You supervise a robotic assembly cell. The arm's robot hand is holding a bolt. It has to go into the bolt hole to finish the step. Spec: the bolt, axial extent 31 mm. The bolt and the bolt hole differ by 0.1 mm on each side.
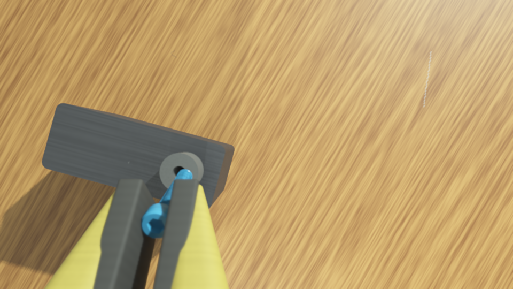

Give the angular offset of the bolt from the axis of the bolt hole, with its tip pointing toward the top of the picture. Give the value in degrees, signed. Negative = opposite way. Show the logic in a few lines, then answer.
Tip at (185, 175)
30 mm back along its center line: (157, 223)
If it were straight, that would be at (155, 188)
The difference has a component of 35.9 px toward the bottom of the picture
At about 4.11 px/mm, that's 35.9 / 4.11 = 8.7 mm
Its tail end leans asin(8.7 / 30) = 17° that way, so its tip points toward the top of the picture
=> +17
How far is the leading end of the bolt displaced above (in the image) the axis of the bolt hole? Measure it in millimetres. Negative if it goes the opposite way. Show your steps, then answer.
Tip at (185, 175), bolt hole at (179, 172)
Gap along the axis ≈ 16.4 mm
Pushed straight in, it lands at (195, 171)
Its miss has a component of 1.1 px toward the top of the picture
Scale that way ≈ 2.55 px/mm
Offset = 1.1 / 2.55 = 0.4 mm
=> +0.4
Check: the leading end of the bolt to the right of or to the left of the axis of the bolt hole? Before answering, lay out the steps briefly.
Tip at (185, 175), bolt hole at (179, 172)
Gap along the axis ≈ 16.4 mm
Pushed straight in, it lands at (195, 171)
Its miss has a component of 16.5 px to the right
Scale that way ≈ 2.54 px/mm
Offset = 16.5 / 2.54 = 6.5 mm
=> right
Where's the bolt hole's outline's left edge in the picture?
(172, 172)
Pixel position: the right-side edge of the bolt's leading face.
(192, 175)
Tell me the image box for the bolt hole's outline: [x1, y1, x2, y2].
[172, 165, 185, 179]
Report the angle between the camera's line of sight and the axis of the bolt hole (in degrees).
16°
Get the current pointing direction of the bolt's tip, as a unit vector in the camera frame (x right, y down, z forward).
[0.00, -0.29, 0.96]
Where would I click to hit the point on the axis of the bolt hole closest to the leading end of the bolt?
(166, 177)
